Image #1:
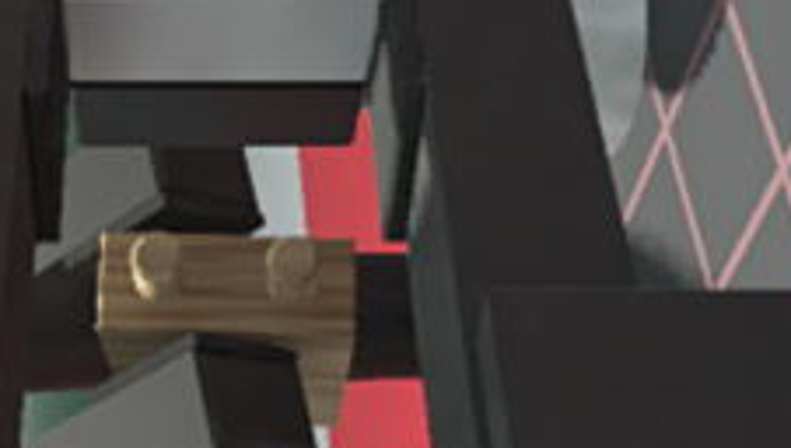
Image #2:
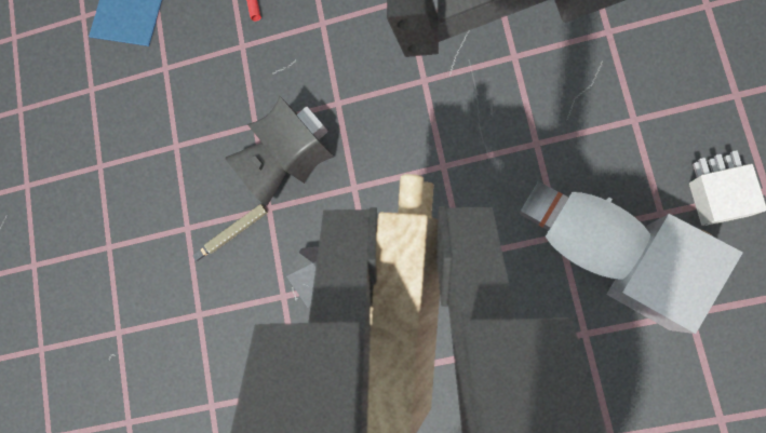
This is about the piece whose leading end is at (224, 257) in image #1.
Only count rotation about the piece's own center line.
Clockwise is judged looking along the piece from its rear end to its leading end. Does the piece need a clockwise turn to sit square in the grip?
Yes
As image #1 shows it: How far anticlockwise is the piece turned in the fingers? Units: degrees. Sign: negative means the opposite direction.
-14
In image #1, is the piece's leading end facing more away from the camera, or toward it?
Toward
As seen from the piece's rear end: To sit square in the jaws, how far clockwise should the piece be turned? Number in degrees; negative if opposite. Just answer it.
14
